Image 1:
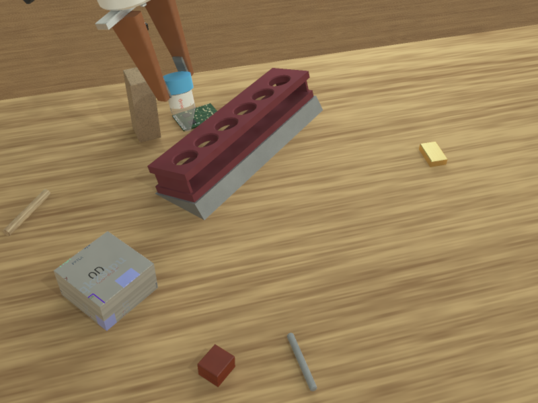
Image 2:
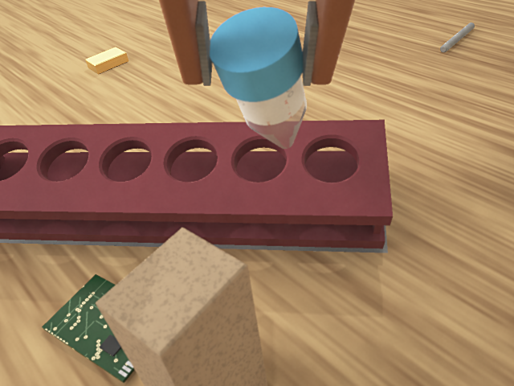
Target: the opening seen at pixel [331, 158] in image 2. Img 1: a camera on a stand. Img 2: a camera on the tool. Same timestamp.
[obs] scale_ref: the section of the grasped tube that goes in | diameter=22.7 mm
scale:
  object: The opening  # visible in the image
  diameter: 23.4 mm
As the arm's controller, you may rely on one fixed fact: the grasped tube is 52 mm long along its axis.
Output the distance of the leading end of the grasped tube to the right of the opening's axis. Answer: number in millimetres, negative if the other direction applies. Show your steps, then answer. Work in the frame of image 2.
Leading end at (286, 143), opening at (331, 158)
Gap along the axis ≈ 17.8 mm
Pushed straight in, it lands at (288, 168)
Its miss has a component of 43.0 px left
Scale that way ≈ 2.35 px/mm
Offset = 43.0 / 2.35 = 18.3 mm
Answer: -18.3

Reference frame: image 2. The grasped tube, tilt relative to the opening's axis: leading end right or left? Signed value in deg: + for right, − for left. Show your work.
Leading end at (286, 143)
50 mm back along its center line: (254, 44)
If it were straight, that would be at (275, 40)
The difference has a component of 22.0 px left
At about 3.33 px/mm, that's 22.0 / 3.33 = 6.6 mm
Its rear end leans asin(6.6 / 50) = 8° that way, so its leading end points right
Answer: +8

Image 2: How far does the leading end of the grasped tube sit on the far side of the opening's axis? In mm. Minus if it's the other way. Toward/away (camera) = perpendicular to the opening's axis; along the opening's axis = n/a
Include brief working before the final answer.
Image 2: leading end at (286, 143), opening at (331, 158)
Image 1: leading end at (188, 130), opening at (184, 157)
Let g be the gap along the axis, d the offset away from image 2's camera, and s the offset to the right in image 2
s ≈ -18.3 mm
In image 2 it looks 5.4 mm out along the axis: 0.58 g + 0.81 d + 0.07 s = 5.4
In image 1 it looks 22.9 mm out along the axis: 0.88 g - 0.36 d - 0.31 s = 22.9
Solving: g = 17.8 mm, d = -4.5 mm
Answer: -4.5
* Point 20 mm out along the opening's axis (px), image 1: (178, 138)
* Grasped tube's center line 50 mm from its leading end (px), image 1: (176, 78)
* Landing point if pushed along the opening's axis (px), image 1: (193, 146)
